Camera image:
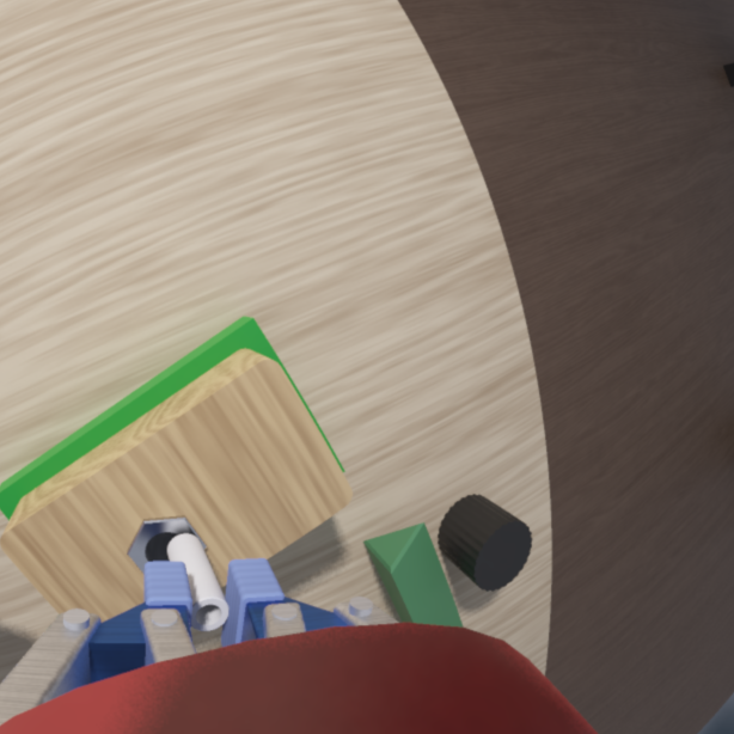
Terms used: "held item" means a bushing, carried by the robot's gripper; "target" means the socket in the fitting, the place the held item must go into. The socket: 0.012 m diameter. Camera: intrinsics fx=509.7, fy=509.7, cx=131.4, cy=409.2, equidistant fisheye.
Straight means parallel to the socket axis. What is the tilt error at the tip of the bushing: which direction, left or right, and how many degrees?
Left, 4°

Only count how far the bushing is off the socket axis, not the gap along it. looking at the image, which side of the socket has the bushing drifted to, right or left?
right

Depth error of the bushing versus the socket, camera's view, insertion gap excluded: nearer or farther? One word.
nearer
